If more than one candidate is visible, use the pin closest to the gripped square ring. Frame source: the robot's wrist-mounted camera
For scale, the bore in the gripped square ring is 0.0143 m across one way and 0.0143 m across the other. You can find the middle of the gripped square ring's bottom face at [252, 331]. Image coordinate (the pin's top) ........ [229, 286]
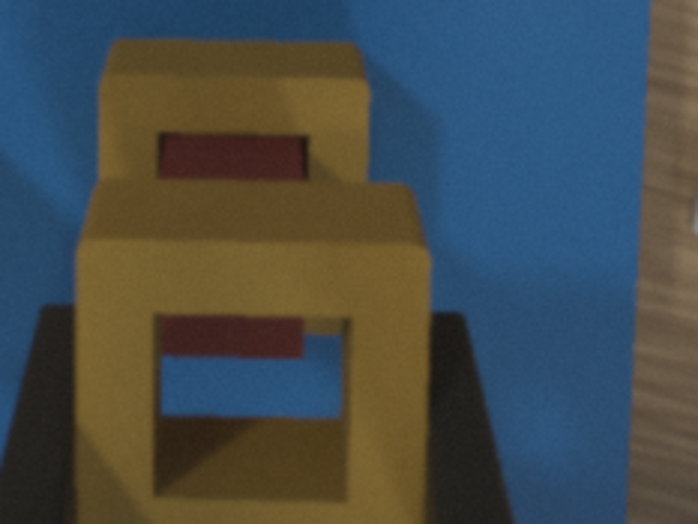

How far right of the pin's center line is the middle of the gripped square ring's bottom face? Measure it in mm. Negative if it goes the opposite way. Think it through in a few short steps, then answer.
Leading end at [252, 331], pin at [229, 286]
Gap along the axis ≈ 8.0 mm
Pushed straight on, it lands at [252, 289]
Its miss has a component of 23.7 px right
Scale that way ≈ 11.9 px/mm
Offset = 23.7 / 11.9 = 2.0 mm
Answer: 2.0
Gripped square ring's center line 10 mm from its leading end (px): [251, 392]
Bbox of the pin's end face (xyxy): [152, 212, 306, 360]
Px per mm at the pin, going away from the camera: 11.3
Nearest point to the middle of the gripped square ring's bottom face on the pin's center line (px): [227, 329]
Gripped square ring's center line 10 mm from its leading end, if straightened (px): [251, 392]
